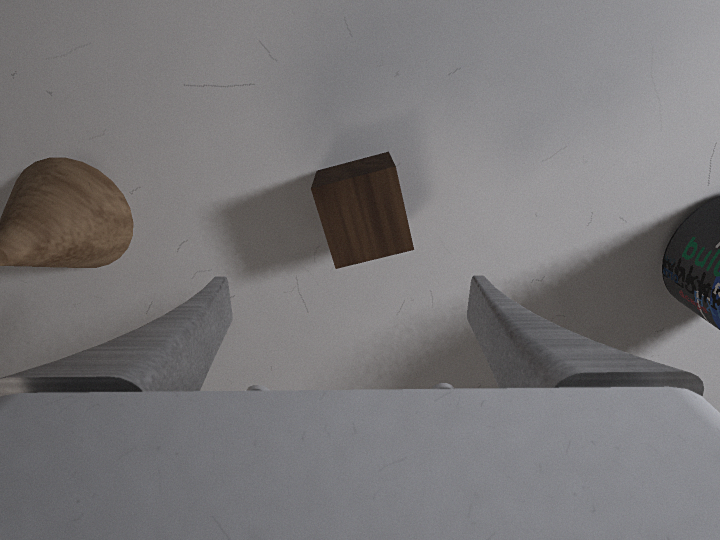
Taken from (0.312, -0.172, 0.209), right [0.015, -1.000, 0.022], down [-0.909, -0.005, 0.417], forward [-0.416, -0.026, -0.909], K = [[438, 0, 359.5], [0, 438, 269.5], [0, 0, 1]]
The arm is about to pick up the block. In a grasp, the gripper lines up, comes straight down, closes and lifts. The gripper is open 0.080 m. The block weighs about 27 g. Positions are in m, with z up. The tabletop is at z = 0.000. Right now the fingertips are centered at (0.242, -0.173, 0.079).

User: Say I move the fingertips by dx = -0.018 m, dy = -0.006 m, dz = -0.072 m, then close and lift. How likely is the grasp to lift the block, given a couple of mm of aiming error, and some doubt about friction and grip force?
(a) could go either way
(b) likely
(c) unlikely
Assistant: c

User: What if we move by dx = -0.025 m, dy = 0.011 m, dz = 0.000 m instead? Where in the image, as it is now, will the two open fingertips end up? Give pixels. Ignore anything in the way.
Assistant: (206, 359) and (430, 357)

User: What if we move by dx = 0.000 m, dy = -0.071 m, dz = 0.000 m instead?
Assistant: (443, 298) and (676, 297)

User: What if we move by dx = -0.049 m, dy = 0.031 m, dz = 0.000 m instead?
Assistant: (162, 412) and (373, 410)

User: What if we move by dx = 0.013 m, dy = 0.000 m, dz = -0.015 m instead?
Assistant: (236, 245) and (462, 245)

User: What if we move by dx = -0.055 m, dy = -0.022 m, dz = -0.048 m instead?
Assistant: (312, 351) and (476, 350)

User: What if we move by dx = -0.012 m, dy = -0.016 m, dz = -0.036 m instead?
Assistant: (292, 283) and (480, 283)

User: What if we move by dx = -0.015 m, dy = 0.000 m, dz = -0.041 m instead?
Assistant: (257, 284) and (441, 283)
